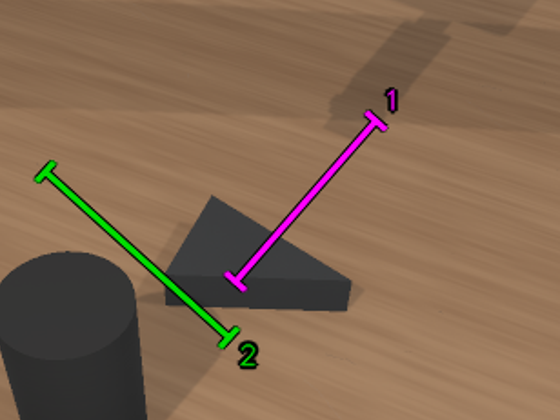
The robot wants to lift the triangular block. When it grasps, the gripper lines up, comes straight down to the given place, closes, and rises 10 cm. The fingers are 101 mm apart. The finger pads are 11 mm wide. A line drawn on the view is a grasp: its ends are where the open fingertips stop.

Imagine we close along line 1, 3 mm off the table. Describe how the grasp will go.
A finger hits the triangular block on the way in.
